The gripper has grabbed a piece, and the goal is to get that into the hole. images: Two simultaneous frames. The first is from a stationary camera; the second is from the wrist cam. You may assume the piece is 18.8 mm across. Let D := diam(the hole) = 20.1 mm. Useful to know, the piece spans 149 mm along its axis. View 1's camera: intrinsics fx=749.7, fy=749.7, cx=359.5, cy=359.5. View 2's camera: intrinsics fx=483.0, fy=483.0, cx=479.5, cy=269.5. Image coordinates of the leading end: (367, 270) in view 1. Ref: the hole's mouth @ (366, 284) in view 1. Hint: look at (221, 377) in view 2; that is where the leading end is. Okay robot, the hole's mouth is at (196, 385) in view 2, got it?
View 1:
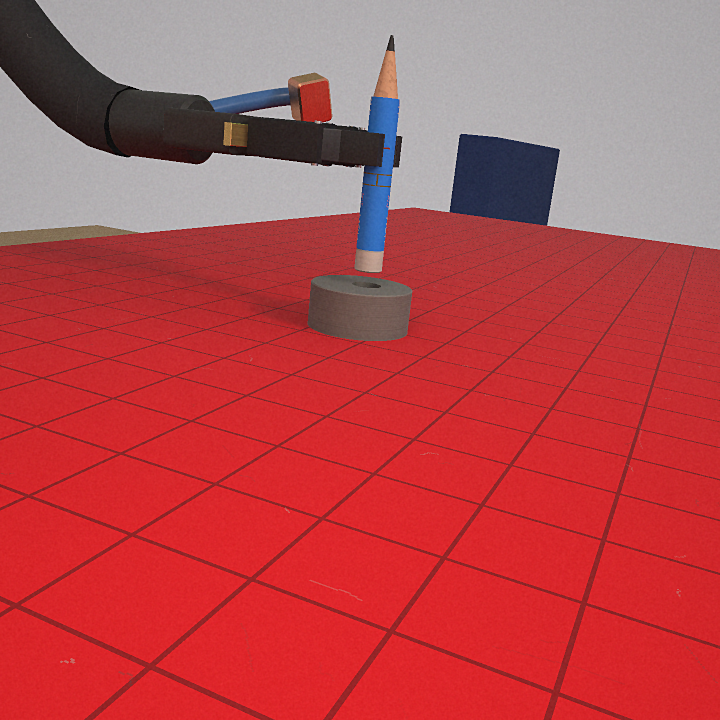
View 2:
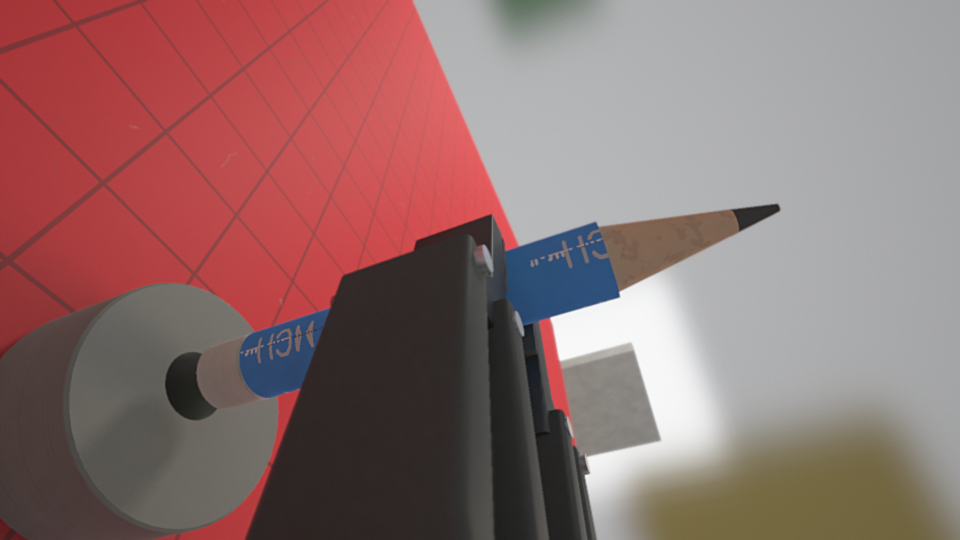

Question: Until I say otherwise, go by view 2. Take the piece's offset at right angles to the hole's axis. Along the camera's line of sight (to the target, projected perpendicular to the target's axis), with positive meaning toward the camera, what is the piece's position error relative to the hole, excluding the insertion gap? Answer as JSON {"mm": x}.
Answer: {"mm": 1}

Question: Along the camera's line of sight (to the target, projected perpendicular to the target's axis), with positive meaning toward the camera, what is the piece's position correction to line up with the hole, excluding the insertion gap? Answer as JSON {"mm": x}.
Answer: {"mm": -1}
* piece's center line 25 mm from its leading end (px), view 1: (371, 234)
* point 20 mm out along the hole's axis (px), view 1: (369, 255)
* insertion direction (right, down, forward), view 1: [-0.10, 0.96, 0.28]
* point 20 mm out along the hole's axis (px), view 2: (252, 367)
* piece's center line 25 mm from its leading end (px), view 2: (295, 354)
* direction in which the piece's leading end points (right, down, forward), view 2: [-0.93, 0.30, 0.22]
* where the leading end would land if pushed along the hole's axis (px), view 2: (194, 385)
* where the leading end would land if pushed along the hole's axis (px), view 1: (366, 284)
